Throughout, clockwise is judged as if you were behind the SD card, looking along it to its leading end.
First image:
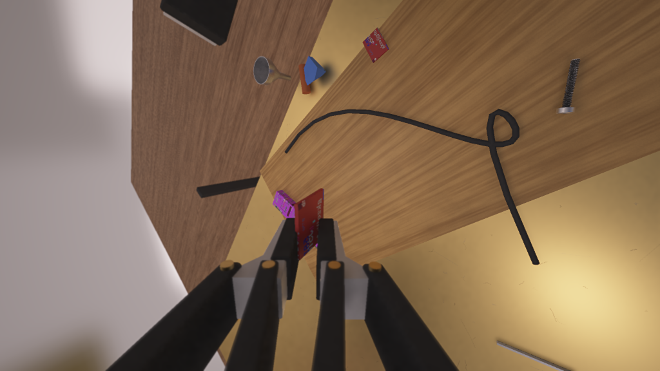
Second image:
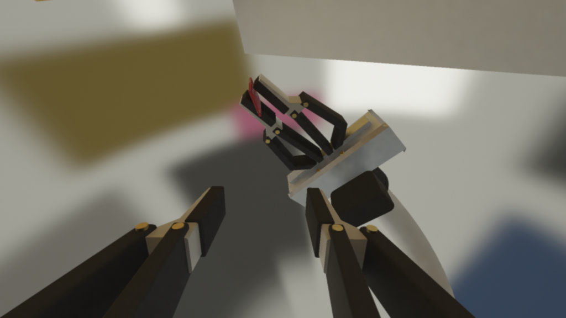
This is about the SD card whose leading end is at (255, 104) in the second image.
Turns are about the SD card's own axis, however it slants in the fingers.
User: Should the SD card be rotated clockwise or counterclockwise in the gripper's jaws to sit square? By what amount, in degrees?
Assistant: Clockwise, 30 degrees

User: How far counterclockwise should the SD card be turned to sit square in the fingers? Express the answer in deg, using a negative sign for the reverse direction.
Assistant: -30
